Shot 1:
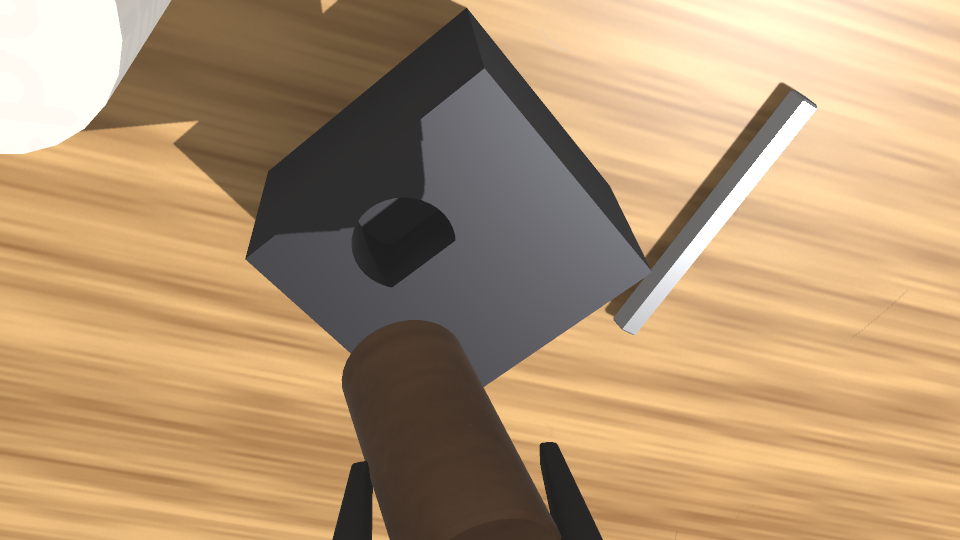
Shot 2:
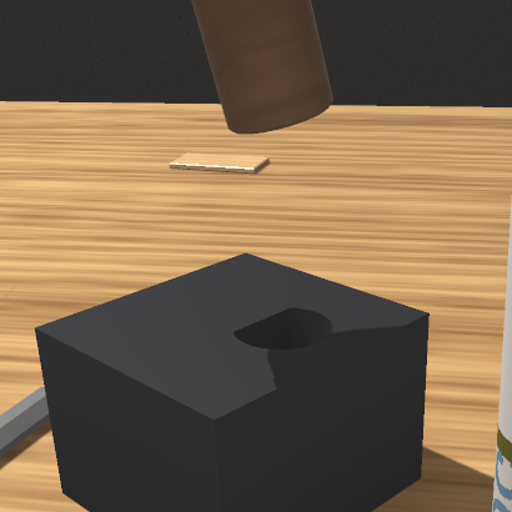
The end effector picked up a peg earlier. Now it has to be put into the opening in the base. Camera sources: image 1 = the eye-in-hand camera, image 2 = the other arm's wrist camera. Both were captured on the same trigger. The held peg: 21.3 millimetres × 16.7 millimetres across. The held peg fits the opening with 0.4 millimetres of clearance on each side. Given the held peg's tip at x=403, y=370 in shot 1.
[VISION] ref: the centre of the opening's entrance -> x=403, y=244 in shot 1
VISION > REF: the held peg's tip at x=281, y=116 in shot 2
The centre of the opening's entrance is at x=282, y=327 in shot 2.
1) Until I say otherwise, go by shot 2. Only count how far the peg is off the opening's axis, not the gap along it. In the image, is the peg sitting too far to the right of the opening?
Yes
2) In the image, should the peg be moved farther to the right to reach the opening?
No
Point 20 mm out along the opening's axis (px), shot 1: x=405, y=294
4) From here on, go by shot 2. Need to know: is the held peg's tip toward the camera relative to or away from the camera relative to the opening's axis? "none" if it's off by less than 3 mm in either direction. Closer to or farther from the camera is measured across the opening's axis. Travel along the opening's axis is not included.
none
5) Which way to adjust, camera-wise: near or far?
Far.
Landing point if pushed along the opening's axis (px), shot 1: x=399, y=240
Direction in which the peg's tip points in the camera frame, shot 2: [0.25, 0.85, 0.47]
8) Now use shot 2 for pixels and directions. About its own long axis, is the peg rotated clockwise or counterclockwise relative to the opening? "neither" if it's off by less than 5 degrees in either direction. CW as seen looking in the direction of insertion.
Clockwise
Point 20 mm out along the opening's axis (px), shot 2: x=280, y=240
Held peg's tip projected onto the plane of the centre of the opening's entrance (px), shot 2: x=287, y=329
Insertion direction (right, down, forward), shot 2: [0.02, 0.89, 0.46]
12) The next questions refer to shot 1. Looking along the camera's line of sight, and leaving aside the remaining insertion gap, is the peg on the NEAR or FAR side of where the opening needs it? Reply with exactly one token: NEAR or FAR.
NEAR
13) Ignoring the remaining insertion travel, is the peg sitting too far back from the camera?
No.
